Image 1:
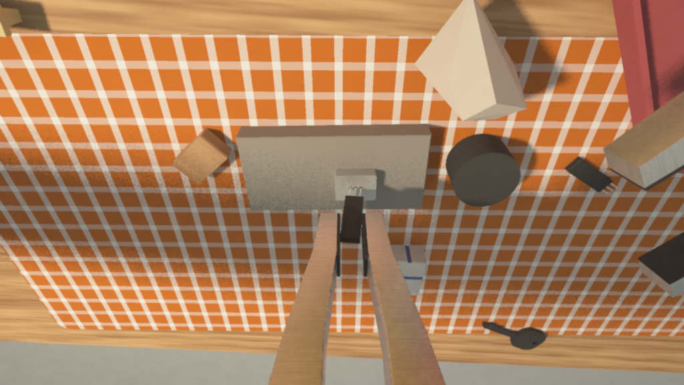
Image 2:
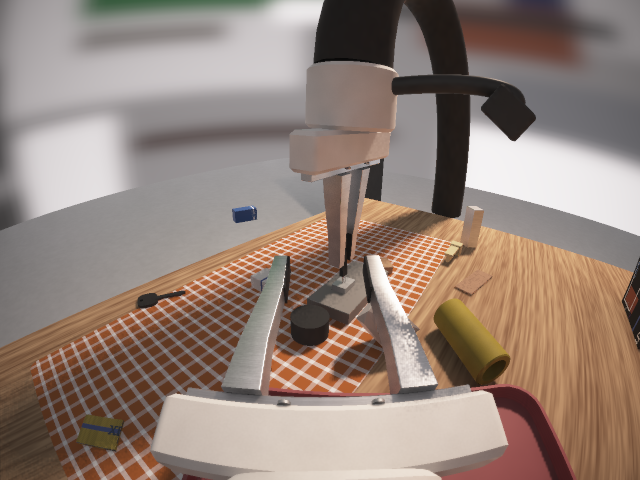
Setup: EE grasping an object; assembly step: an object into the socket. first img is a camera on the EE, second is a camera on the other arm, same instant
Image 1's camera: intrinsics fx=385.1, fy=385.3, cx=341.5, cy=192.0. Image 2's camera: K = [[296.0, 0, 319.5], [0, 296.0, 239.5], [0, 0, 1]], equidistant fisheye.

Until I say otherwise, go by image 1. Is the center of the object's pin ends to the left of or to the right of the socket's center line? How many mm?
0.0 mm
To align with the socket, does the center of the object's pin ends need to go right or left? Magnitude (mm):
0.0 mm
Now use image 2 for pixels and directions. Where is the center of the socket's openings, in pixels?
[343, 282]
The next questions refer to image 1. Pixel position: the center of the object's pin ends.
[355, 188]
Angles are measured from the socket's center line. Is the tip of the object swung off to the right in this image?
Yes.
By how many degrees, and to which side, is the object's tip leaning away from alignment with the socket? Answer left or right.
5.5 degrees, right
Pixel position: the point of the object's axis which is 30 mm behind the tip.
[350, 237]
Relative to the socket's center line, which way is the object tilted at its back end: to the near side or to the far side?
far side
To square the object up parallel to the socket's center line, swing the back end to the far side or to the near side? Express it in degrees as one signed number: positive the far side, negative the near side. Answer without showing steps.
-8.6
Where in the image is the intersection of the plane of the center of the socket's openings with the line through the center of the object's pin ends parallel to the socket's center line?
[355, 188]
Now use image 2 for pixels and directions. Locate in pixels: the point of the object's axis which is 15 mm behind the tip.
[343, 266]
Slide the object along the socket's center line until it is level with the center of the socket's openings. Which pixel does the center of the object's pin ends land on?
[343, 282]
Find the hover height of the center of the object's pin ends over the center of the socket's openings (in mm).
0.5 mm
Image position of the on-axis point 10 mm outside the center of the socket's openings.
[344, 272]
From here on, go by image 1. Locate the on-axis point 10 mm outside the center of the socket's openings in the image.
[355, 200]
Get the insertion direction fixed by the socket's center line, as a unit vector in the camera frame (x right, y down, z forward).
[0.01, -0.59, 0.80]
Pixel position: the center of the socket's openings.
[355, 188]
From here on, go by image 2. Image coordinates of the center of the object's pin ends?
[343, 281]
